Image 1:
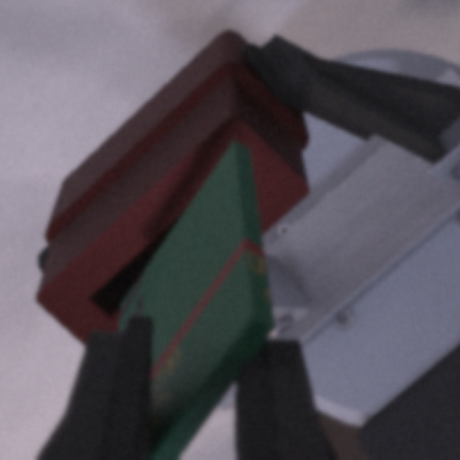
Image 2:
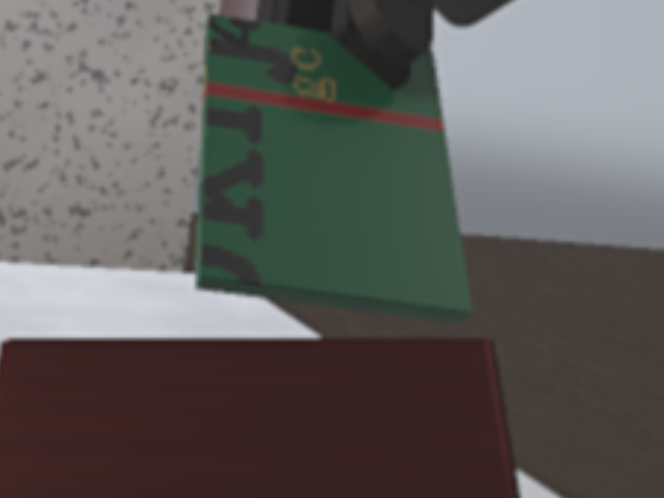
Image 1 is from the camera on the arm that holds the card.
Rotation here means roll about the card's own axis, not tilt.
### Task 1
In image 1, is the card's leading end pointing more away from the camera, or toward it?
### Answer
away
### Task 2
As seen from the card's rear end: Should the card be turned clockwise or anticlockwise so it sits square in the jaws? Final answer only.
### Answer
anticlockwise
